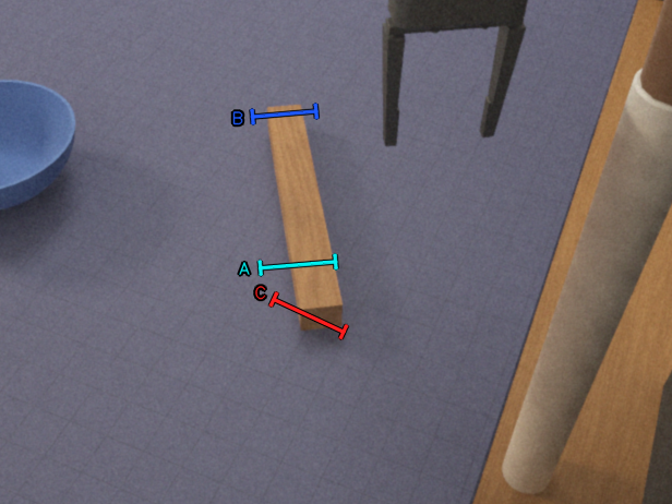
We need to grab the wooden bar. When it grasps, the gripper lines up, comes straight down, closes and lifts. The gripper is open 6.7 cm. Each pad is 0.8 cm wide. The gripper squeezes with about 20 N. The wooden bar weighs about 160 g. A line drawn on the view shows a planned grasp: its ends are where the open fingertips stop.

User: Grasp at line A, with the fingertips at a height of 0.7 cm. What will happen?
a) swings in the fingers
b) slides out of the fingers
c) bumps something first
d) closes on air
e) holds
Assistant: e
